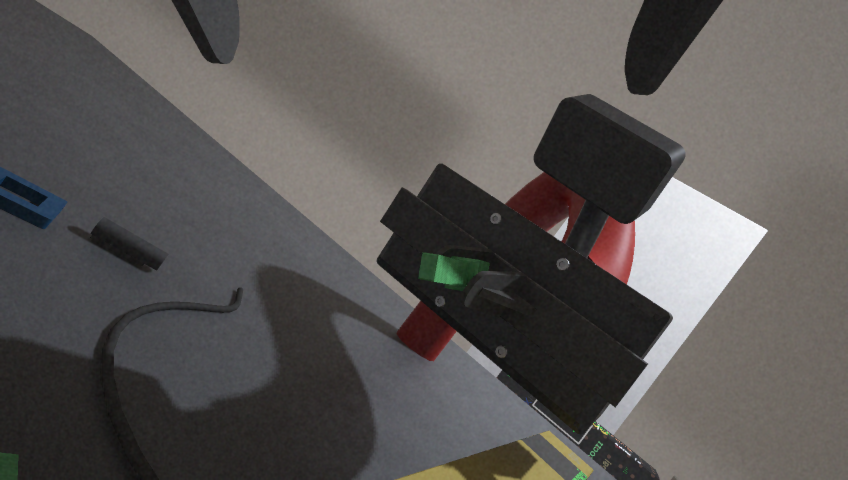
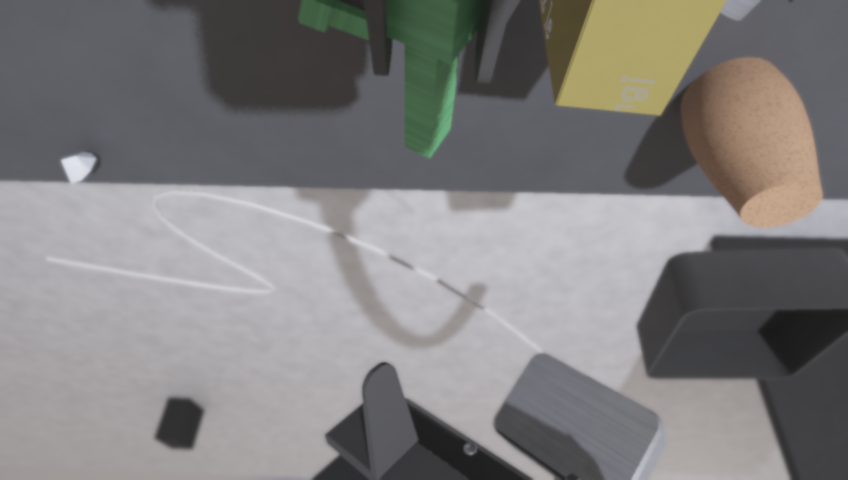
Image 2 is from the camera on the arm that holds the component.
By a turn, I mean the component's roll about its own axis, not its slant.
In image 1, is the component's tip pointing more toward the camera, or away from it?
Toward

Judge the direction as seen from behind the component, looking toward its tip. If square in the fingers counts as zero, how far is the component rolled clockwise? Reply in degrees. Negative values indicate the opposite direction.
26

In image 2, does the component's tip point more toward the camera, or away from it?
Away
